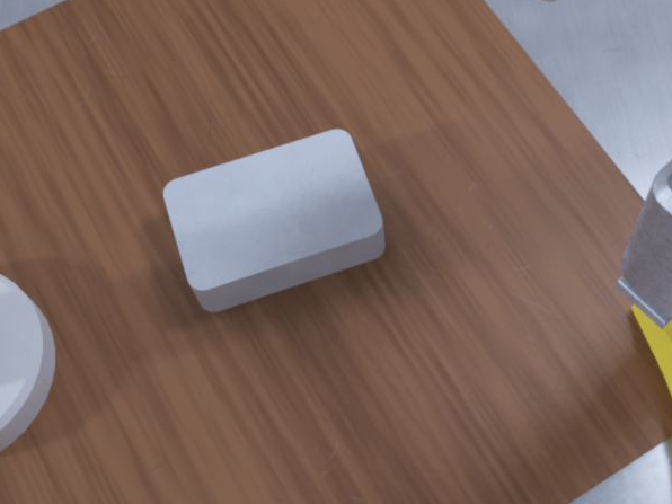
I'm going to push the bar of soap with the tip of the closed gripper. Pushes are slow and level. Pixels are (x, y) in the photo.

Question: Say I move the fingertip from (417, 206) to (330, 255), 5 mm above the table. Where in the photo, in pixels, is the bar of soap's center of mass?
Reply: (276, 219)

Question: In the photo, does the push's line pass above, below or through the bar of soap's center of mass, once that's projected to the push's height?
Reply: Below it

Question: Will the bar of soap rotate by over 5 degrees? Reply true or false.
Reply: true
